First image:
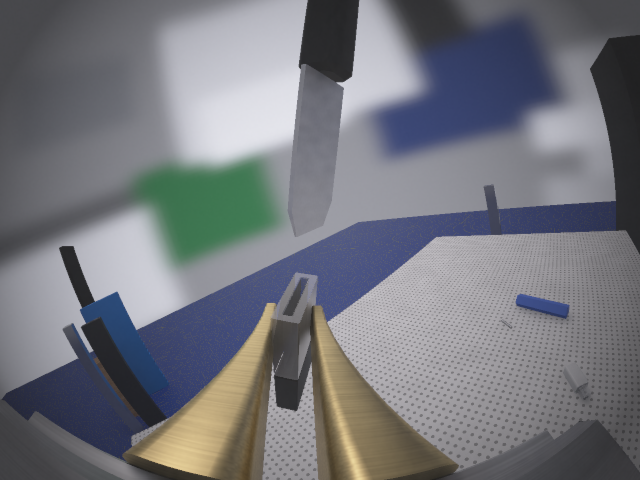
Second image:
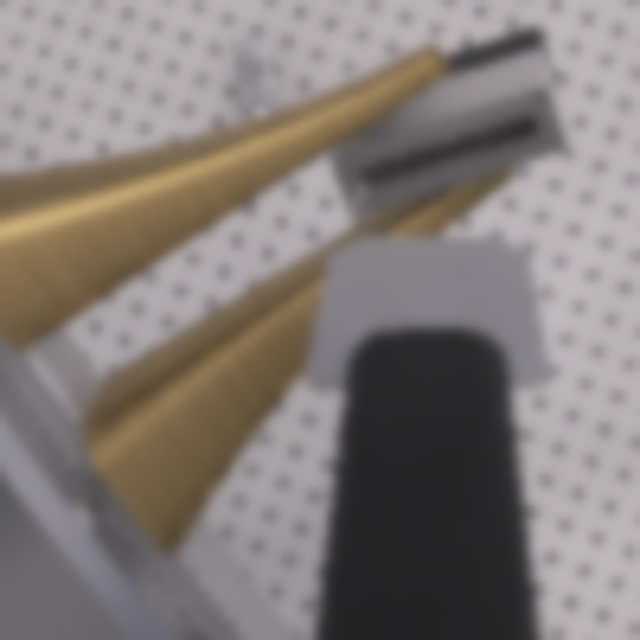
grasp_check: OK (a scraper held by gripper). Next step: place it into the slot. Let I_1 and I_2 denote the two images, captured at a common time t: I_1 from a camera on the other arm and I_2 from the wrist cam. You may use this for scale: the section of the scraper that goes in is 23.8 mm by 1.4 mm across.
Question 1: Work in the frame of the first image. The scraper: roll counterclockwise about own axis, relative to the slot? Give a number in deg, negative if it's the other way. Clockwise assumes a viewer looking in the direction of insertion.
-18
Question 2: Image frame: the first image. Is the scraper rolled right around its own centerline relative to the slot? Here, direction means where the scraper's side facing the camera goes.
no
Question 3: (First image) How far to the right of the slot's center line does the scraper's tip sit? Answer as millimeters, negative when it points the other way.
3.3
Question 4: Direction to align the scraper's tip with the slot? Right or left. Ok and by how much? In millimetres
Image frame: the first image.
left, 3.3 mm
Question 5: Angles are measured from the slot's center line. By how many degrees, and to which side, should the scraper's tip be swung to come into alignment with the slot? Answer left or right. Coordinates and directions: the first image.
2 degrees, right
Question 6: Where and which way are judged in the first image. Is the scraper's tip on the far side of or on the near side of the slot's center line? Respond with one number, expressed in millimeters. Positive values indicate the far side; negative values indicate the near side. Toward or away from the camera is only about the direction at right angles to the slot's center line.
-3.8
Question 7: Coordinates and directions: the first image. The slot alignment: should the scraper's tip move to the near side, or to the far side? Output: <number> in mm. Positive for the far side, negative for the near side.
3.8
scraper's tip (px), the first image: [310, 230]
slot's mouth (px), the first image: [297, 294]
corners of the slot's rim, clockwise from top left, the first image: [301, 277], [308, 278], [291, 315], [282, 314]
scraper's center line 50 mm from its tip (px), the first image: [326, 66]
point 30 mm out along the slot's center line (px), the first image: [300, 213]
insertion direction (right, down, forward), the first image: [-0.07, 0.93, 0.36]
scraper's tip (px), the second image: [429, 239]
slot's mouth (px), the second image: [448, 152]
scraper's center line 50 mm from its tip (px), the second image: [428, 397]
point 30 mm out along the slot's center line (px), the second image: [441, 211]
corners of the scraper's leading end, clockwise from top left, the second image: [364, 237], [494, 236], [494, 241], [364, 242]
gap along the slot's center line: 25.8 mm
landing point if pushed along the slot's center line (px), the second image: [436, 186]
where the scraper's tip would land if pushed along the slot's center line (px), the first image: [306, 300]
